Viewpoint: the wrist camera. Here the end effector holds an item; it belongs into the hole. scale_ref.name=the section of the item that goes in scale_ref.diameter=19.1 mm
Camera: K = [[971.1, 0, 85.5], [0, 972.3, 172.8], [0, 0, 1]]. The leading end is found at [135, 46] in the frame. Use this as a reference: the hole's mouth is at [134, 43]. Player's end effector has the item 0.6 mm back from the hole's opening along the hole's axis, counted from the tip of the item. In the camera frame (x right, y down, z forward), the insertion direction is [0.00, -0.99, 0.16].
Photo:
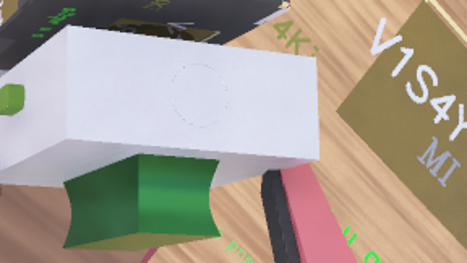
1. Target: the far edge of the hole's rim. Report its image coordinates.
[134, 58]

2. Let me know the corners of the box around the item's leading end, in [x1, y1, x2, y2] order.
[98, 35, 172, 56]

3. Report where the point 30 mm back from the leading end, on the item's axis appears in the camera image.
[135, 204]

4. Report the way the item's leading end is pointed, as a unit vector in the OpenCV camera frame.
[0.00, -0.99, 0.16]

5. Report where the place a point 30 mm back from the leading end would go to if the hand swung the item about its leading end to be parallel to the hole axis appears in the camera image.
[135, 204]

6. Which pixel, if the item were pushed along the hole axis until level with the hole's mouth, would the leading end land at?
[135, 43]

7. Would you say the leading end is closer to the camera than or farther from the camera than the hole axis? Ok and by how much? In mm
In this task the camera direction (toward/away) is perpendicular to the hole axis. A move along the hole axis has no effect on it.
farther, 0.1 mm

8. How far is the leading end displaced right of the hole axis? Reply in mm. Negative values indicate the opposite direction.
0.2

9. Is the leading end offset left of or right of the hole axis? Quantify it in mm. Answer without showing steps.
right, 0.2 mm

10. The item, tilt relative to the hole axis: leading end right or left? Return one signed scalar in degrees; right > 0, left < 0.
0.0
